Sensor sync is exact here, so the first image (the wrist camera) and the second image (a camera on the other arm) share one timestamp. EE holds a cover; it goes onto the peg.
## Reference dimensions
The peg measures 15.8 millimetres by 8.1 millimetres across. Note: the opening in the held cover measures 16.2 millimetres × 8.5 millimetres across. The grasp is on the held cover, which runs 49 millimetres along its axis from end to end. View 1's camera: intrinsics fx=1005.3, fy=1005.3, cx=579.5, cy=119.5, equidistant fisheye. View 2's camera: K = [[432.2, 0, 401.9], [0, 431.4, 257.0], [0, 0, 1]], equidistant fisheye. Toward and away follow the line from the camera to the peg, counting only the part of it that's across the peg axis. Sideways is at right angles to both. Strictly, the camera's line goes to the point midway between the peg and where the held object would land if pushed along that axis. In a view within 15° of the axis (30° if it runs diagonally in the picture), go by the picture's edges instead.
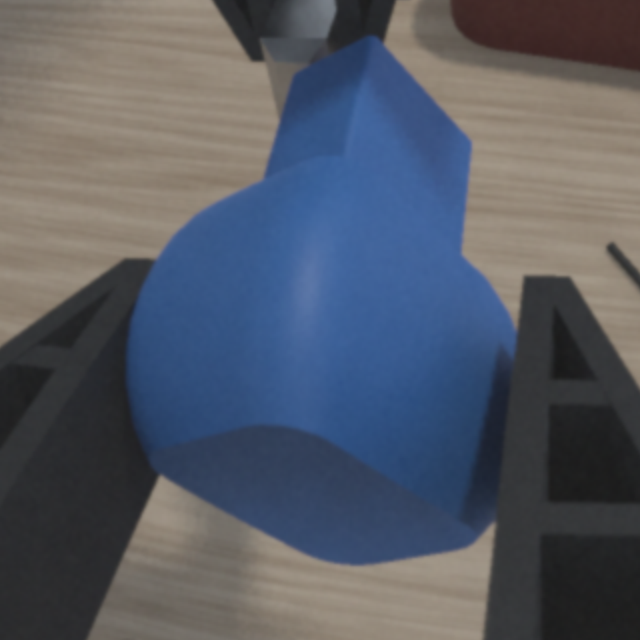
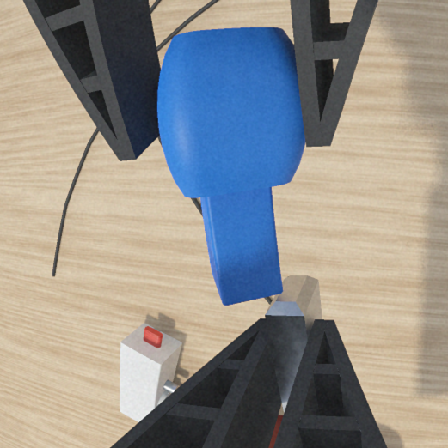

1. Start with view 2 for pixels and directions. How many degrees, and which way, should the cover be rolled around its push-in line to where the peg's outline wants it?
30° clockwise.
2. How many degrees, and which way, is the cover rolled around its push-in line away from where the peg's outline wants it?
30° counterclockwise.
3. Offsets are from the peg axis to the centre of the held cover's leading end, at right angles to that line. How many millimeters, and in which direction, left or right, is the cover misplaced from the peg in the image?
9.8 mm, left
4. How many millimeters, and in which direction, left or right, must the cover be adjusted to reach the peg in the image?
9.8 mm, right
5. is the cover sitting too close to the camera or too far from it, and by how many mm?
too far from the camera, 3.7 mm
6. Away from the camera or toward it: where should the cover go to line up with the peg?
Toward it
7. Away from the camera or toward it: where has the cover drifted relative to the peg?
Away from it
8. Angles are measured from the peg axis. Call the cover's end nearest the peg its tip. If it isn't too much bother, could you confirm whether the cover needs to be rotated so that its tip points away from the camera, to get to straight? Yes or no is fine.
Yes
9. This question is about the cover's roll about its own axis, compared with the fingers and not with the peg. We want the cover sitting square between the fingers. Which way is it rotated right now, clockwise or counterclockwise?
Right now it's rotated counterclockwise, by 30°.
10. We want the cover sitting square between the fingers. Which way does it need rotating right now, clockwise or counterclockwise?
It needs rotating clockwise, by 30°.
